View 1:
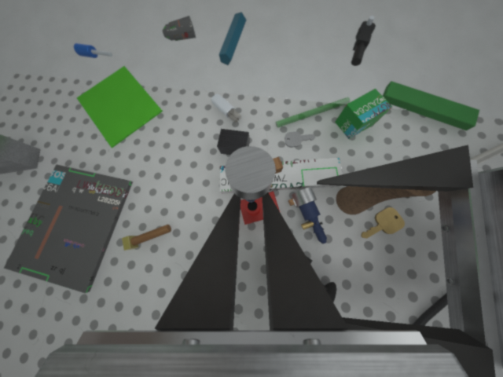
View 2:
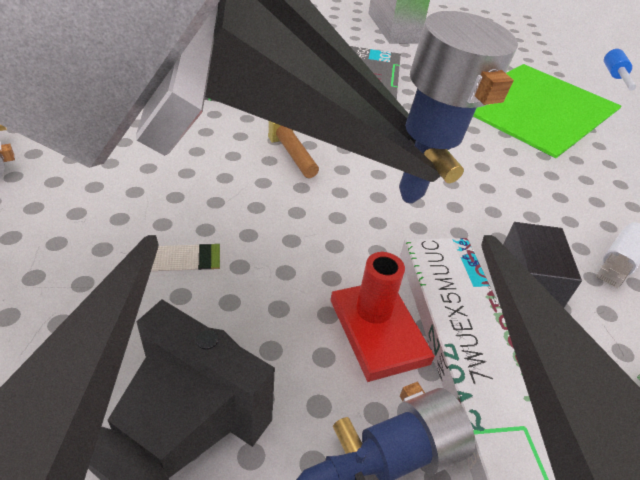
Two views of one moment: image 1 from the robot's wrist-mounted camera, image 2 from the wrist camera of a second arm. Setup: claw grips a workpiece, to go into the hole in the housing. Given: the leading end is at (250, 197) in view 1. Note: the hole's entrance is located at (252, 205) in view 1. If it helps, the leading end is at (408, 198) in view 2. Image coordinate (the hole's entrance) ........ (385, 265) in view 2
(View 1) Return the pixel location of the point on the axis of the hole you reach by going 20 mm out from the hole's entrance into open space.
(251, 202)

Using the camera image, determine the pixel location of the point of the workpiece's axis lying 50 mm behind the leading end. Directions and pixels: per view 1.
(250, 176)

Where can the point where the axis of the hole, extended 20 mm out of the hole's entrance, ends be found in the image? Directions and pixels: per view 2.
(395, 228)

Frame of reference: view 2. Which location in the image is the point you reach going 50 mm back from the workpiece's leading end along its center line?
(458, 67)

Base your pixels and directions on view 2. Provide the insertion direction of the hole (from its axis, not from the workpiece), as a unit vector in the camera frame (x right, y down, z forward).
[-0.09, 0.72, 0.69]

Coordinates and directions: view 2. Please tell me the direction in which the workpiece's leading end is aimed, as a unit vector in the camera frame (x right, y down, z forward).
[-0.15, 0.67, 0.72]

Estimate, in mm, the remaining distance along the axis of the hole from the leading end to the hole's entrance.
34.8 mm

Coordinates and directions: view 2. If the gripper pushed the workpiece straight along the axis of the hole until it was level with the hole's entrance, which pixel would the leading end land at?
(390, 266)

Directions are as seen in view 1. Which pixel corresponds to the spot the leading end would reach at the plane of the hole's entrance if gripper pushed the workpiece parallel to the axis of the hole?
(252, 204)

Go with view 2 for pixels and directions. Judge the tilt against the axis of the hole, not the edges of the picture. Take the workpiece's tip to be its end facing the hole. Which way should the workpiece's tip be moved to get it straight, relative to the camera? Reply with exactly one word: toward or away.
toward

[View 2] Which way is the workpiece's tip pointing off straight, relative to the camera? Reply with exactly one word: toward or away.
away

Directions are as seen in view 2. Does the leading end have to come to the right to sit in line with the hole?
No

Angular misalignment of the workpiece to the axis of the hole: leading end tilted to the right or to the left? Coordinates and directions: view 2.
Left

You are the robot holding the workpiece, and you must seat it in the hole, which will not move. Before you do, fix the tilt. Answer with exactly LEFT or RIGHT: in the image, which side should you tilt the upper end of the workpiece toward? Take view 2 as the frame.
LEFT

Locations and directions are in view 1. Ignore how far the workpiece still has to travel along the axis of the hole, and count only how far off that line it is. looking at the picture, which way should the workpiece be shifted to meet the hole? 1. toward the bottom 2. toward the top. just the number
1
